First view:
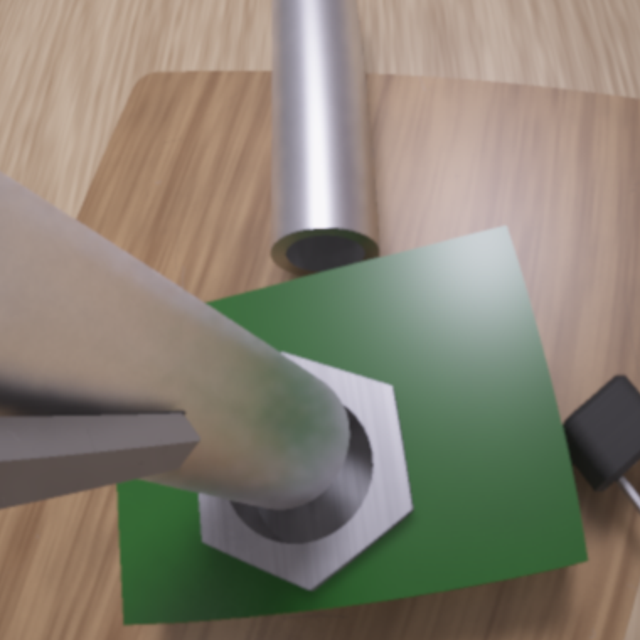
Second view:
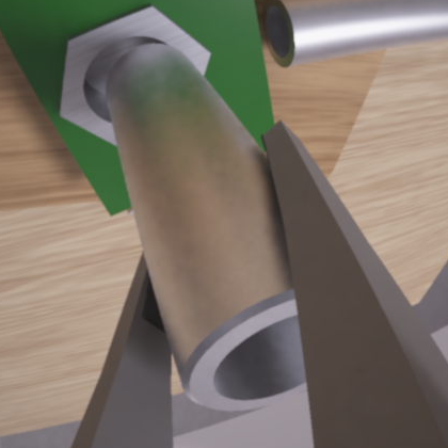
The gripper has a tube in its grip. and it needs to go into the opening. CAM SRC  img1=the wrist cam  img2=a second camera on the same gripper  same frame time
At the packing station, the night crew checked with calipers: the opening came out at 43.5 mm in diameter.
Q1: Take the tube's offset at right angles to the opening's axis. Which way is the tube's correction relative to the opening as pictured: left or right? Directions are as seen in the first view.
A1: Right
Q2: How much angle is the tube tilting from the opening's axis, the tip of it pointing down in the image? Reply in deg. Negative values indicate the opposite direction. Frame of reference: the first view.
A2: -1
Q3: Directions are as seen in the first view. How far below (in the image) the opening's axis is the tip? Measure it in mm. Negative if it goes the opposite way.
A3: -5.9
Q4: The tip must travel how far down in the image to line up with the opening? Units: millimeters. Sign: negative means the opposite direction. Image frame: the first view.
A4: 5.9
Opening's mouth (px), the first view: (296, 466)
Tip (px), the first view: (283, 439)
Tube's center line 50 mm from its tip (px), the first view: (179, 394)
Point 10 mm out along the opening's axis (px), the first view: (286, 460)
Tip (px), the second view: (152, 88)
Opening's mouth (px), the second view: (134, 83)
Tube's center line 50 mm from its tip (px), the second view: (181, 147)
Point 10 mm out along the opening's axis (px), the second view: (139, 95)
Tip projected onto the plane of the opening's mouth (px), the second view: (147, 77)
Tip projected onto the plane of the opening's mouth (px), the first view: (292, 446)
